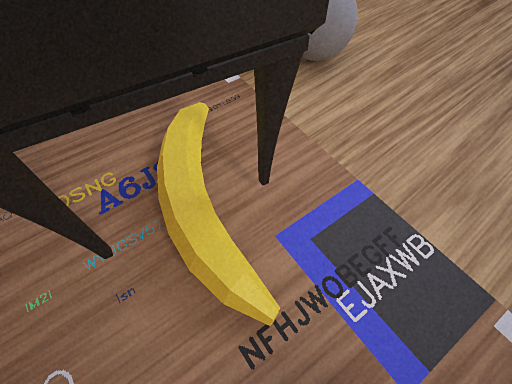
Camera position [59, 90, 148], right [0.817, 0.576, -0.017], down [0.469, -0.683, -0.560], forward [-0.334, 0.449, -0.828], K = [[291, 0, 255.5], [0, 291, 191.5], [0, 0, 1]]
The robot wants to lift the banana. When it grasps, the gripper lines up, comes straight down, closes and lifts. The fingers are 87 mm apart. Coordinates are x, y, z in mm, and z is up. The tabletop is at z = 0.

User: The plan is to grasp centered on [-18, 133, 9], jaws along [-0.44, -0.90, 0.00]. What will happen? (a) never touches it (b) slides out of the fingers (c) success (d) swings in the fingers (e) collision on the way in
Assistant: c
